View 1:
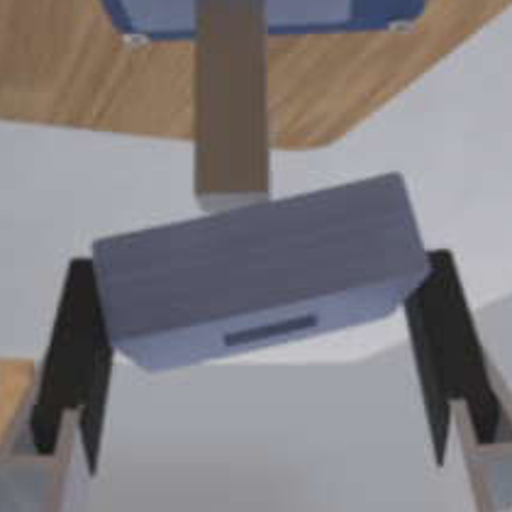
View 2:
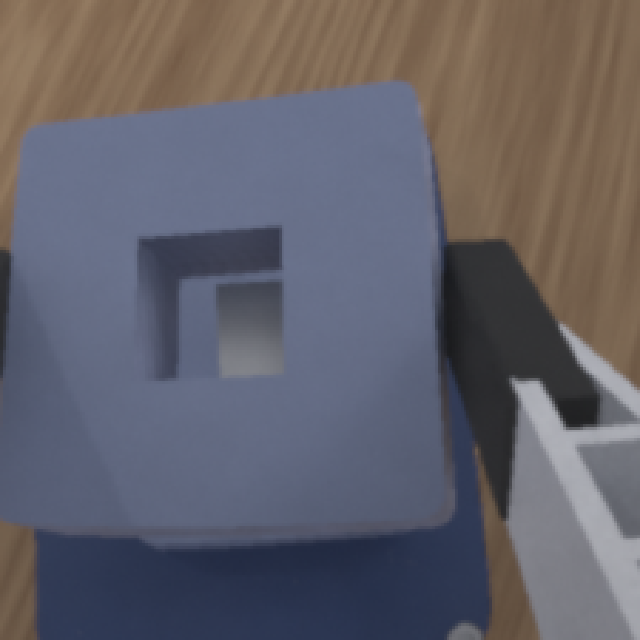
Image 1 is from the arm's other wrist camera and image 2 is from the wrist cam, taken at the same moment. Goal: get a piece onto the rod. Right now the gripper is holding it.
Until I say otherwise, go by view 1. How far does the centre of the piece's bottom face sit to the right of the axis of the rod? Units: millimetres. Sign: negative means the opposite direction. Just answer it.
2.5

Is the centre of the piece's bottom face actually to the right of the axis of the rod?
yes

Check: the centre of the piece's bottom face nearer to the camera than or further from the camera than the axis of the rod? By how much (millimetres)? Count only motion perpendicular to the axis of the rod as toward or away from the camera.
nearer, 3.3 mm

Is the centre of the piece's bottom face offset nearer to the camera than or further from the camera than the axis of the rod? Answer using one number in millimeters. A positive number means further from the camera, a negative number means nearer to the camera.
-3.3

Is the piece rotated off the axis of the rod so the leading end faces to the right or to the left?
left

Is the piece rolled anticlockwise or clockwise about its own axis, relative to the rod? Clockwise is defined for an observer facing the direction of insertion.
clockwise

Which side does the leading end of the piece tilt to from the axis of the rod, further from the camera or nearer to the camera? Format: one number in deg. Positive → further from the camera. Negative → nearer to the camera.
1
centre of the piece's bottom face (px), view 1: (250, 243)
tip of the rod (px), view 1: (234, 203)
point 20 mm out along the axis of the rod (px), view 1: (236, 320)
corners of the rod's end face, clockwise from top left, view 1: (193, 194), (268, 192), (272, 211), (203, 213)
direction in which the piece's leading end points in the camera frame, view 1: [-0.23, -0.86, 0.44]
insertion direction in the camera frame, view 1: [-0.03, -0.89, 0.45]
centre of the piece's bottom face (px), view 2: (244, 338)
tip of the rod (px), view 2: (267, 328)
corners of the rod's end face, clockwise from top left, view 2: (215, 284), (313, 277), (321, 372), (220, 379)
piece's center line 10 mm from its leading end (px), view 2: (220, 316)
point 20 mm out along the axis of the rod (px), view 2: (263, 277)
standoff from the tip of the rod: 7.8 mm
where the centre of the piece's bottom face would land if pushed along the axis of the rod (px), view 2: (247, 354)
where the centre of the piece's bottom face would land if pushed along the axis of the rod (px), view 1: (249, 197)
